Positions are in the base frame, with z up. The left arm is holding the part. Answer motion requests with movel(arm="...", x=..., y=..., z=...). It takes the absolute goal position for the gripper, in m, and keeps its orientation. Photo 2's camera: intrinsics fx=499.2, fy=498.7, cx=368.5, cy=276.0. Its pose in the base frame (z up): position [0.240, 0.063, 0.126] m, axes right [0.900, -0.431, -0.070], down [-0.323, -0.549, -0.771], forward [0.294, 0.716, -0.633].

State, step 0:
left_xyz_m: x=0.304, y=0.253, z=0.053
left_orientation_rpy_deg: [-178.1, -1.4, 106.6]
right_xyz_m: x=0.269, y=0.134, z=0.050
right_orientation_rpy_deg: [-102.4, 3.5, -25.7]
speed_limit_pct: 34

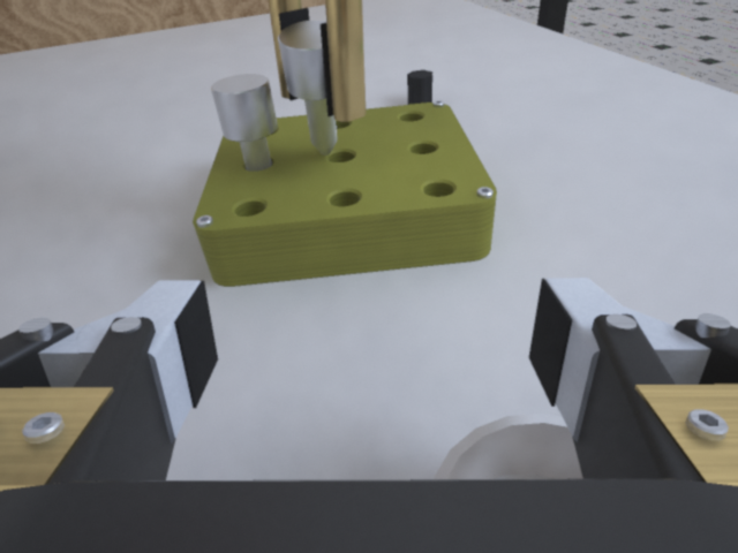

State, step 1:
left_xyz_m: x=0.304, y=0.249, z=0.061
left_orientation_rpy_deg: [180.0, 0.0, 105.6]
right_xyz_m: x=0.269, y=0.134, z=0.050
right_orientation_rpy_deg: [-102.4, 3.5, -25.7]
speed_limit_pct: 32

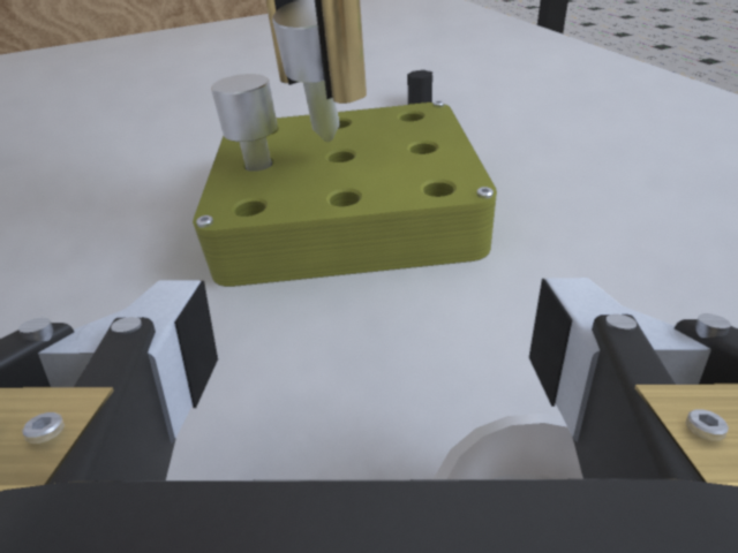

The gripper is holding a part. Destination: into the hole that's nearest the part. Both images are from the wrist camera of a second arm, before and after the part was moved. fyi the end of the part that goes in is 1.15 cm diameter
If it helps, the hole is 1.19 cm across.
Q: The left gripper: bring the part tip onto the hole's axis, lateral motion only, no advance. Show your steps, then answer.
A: Now at x=0.304, y=0.249, z=0.061
Move by x=0.005, y=0.001, z=0.000
x: 0.304 + 0.005 = 0.309
y: 0.249 + 0.001 = 0.250
z: 0.061 + 0.000 = 0.061
Answer: movel(arm="left", x=0.309, y=0.250, z=0.061)
